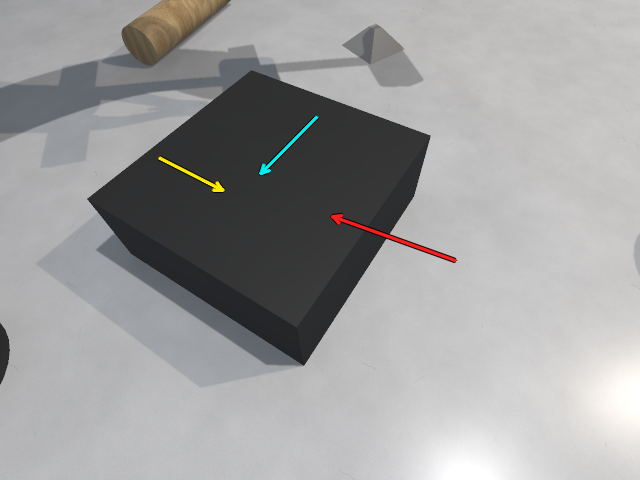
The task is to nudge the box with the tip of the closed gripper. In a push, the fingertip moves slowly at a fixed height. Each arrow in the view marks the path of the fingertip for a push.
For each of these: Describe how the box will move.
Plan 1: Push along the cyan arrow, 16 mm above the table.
It slides, and turns counterclockwise by about 15° (seen from above).
